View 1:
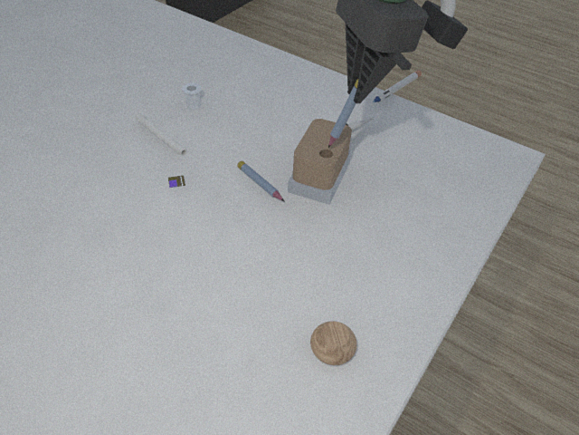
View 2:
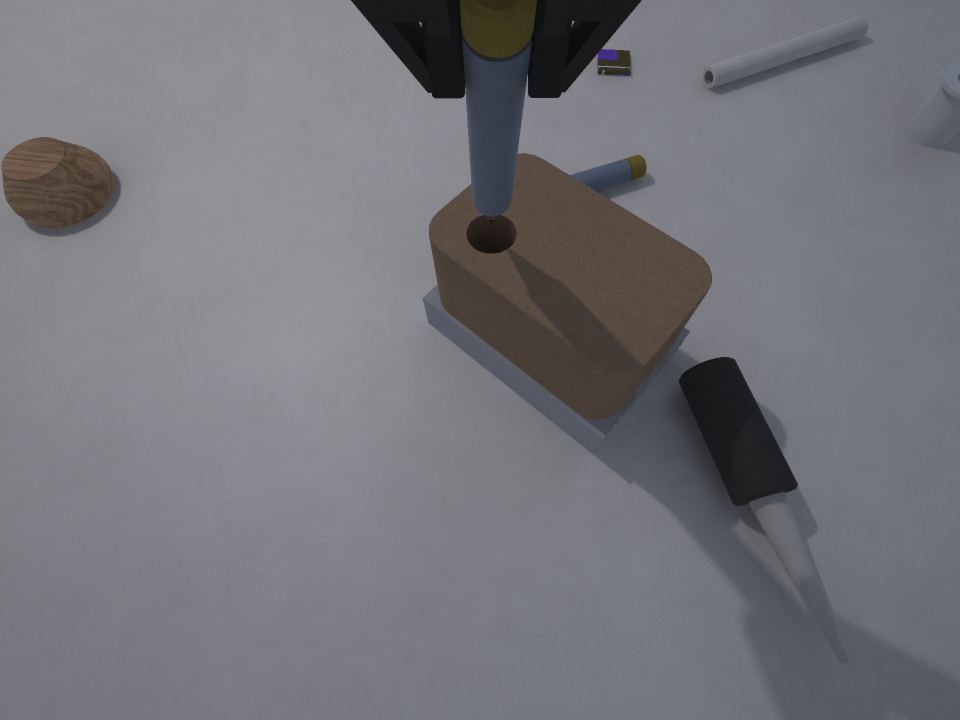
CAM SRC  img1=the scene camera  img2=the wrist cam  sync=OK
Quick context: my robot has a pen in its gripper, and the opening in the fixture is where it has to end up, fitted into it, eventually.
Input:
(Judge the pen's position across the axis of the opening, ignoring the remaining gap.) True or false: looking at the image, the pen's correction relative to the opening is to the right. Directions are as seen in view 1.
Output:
False

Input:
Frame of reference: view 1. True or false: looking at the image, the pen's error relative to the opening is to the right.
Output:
True

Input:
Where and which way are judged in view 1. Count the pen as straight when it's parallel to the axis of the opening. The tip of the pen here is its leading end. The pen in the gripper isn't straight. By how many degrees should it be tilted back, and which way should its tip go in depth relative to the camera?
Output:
11°, tip away from the camera

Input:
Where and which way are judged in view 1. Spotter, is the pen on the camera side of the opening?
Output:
No

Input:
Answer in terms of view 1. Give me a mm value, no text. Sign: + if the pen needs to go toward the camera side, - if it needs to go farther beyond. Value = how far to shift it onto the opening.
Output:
0.9

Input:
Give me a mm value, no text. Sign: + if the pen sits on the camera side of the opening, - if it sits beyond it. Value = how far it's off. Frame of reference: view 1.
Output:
-0.9

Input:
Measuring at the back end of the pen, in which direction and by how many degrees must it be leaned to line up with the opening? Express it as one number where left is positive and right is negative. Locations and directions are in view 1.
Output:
+18°

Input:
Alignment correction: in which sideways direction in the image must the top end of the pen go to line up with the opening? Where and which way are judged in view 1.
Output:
Left
